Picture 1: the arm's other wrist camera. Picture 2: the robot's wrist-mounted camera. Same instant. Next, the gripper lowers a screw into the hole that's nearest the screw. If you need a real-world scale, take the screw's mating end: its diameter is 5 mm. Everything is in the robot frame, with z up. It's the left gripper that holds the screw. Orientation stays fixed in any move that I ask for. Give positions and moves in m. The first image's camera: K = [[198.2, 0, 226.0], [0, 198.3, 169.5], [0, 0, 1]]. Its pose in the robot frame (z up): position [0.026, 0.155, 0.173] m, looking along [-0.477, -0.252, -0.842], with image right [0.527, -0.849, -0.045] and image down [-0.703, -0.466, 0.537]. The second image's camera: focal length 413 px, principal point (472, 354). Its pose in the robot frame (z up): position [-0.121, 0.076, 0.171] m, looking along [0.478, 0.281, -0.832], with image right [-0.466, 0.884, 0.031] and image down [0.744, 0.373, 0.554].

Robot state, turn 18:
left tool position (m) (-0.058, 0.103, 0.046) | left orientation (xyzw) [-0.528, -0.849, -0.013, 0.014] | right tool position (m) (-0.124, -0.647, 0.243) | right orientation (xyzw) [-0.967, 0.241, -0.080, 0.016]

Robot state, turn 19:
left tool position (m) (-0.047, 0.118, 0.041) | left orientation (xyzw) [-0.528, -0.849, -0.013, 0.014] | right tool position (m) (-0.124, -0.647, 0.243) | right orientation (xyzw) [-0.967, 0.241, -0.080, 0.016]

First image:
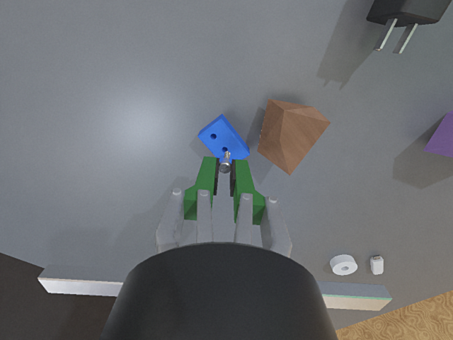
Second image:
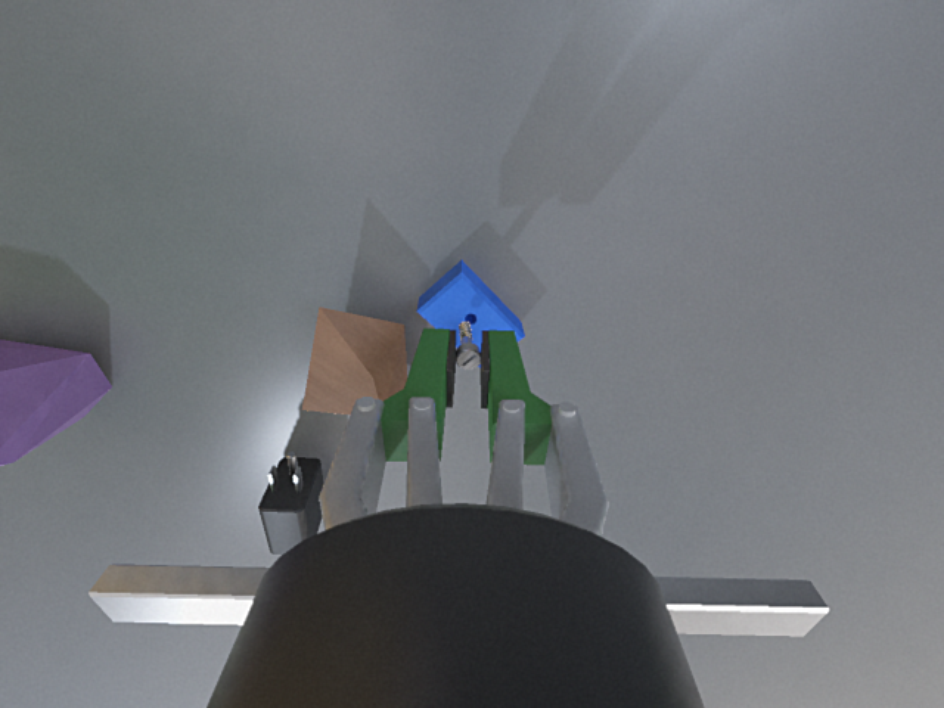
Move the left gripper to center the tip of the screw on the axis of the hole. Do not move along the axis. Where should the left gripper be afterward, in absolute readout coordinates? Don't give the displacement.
(-0.048, 0.121, 0.041)
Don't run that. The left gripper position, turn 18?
(-0.058, 0.103, 0.046)
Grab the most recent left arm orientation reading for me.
[-0.528, -0.849, -0.013, 0.014]
